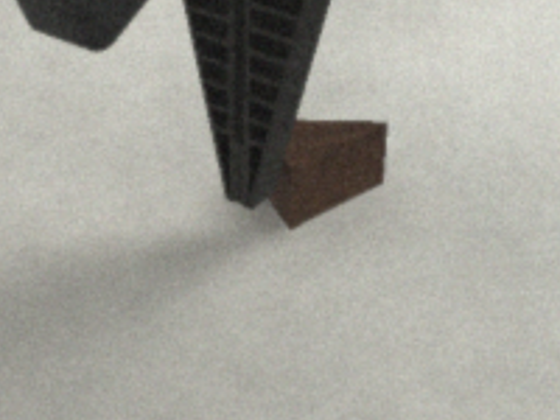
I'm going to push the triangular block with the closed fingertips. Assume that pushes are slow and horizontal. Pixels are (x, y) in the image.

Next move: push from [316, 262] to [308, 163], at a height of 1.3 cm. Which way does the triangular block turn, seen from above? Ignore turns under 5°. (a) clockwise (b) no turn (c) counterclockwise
a
